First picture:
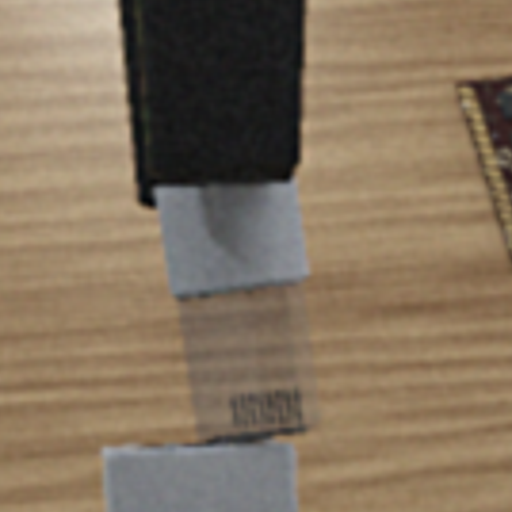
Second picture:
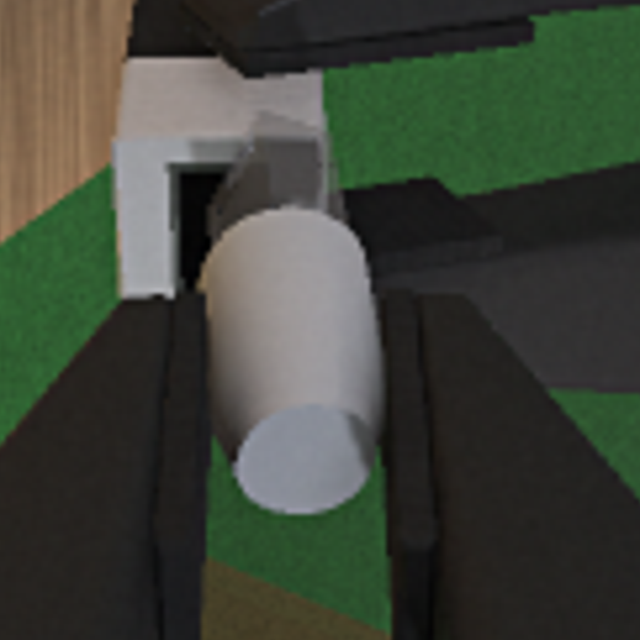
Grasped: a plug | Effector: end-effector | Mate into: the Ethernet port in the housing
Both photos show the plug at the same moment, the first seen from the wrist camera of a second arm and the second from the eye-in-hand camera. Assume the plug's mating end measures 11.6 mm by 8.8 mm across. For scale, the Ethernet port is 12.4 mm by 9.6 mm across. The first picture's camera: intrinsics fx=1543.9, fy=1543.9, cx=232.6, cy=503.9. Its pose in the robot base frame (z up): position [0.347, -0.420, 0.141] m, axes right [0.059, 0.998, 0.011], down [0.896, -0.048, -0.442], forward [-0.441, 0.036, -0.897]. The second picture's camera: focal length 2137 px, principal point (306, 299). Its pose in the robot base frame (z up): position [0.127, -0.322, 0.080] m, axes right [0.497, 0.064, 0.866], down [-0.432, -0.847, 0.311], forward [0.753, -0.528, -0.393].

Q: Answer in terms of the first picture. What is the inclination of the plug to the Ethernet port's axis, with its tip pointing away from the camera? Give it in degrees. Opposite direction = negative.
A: 5

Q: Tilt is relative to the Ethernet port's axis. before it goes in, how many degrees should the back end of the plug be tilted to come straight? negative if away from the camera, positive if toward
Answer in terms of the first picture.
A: -5°

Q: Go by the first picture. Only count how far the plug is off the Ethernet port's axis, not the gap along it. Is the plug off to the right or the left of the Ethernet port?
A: It's off to the right.

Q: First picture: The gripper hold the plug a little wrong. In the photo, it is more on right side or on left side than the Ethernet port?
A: Right side

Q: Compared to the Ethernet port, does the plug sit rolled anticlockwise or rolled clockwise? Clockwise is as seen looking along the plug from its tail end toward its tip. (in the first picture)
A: Clockwise

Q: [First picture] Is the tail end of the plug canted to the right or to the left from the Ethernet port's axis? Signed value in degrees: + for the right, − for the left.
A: -6

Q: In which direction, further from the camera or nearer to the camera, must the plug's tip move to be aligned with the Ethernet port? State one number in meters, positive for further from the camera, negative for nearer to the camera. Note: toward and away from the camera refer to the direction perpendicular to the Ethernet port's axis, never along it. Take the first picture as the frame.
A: 0.004
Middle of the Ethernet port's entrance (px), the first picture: (194, 445)
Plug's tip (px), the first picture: (260, 434)
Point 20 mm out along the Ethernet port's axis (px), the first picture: (185, 255)
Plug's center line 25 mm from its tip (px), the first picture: (226, 191)
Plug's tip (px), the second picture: (268, 170)
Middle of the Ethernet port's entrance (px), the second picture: (220, 230)
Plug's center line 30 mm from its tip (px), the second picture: (297, 392)
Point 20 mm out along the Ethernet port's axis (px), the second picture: (213, 353)
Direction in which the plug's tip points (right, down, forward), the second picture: [-0.09, -0.61, 0.78]
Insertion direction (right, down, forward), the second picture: [-0.01, -0.53, 0.85]
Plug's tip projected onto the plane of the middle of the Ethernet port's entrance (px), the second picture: (268, 165)
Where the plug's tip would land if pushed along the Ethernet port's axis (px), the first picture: (260, 443)

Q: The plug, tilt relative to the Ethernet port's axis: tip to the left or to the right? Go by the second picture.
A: Left

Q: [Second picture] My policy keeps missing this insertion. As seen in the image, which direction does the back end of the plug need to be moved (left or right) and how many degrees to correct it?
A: Left, 5 degrees
